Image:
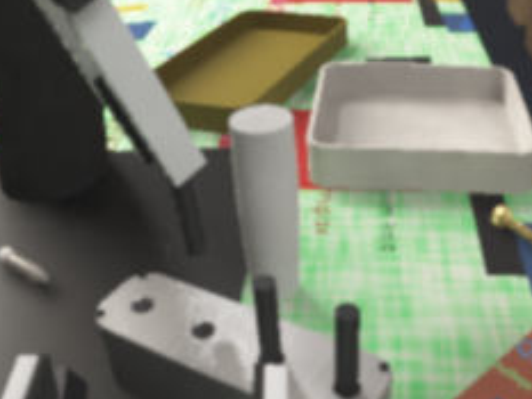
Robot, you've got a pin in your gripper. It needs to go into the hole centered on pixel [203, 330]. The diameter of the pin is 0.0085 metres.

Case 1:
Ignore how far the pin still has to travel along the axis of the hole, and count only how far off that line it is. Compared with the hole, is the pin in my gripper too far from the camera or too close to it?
It's too far from the camera.
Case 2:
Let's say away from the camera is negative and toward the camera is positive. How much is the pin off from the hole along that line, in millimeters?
-12.6 mm
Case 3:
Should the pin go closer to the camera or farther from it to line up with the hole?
Closer
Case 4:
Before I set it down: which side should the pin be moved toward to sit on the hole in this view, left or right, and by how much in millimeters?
Left, 3.2 millimeters
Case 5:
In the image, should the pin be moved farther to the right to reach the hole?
No
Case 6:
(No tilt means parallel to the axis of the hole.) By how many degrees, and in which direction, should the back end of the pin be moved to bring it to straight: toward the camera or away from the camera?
21°, toward the camera
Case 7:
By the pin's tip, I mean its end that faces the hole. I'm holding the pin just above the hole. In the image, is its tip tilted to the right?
Yes
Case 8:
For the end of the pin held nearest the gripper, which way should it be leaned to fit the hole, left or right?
right
